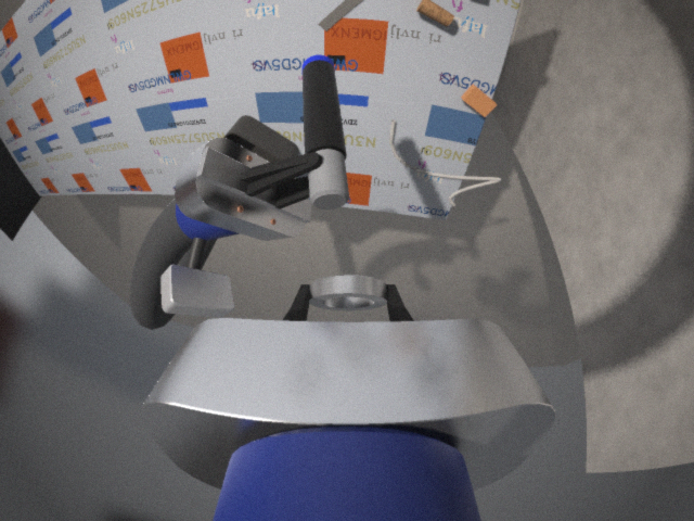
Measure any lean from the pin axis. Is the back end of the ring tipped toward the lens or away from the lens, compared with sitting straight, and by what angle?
Toward the lens, 6°
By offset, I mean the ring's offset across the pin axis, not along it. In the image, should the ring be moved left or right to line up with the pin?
Left
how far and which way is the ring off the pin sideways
5 mm right
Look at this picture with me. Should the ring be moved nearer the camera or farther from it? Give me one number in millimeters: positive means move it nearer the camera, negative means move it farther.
-3 mm
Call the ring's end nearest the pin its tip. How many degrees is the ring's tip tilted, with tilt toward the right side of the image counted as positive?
6°
